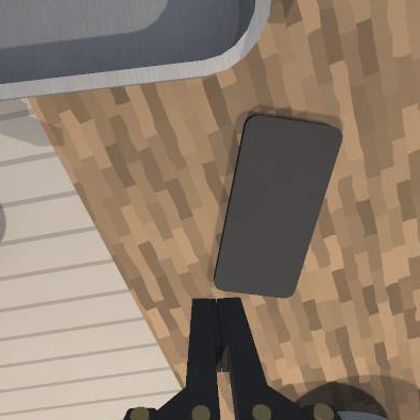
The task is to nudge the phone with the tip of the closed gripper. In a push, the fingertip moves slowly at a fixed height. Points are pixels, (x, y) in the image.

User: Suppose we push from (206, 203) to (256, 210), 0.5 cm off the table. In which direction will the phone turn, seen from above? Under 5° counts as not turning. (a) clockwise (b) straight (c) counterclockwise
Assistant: b
